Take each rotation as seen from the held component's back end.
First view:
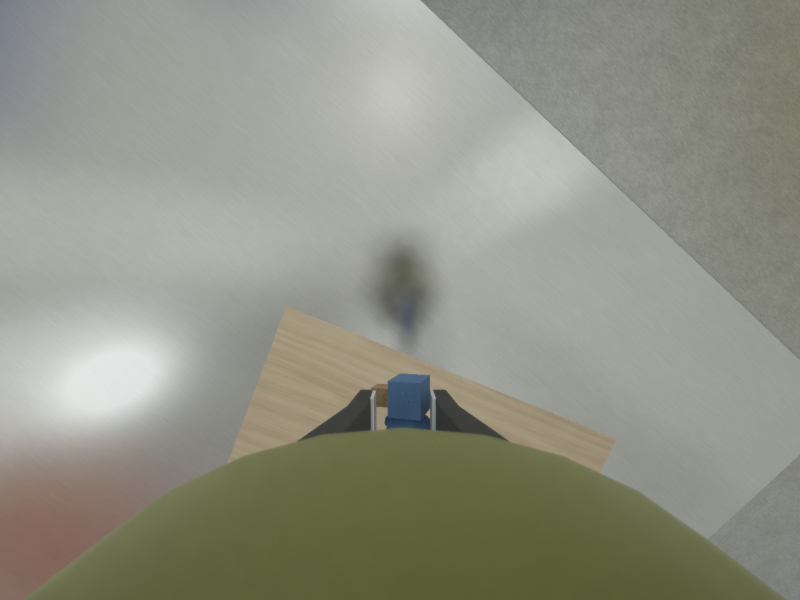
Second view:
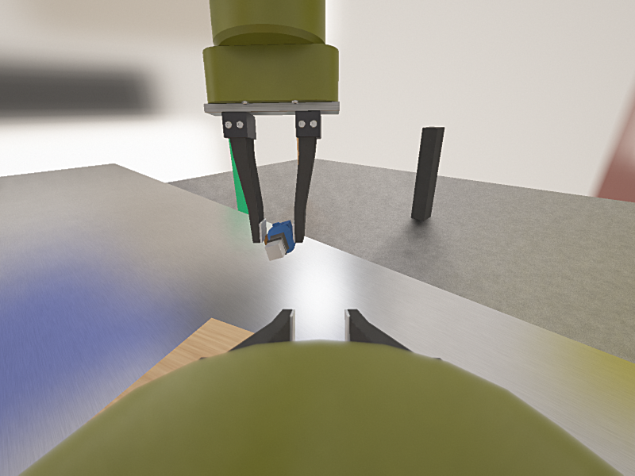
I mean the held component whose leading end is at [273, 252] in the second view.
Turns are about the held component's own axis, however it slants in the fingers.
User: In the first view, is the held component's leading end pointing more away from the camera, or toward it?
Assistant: away
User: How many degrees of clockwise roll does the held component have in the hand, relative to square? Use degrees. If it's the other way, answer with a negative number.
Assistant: +16
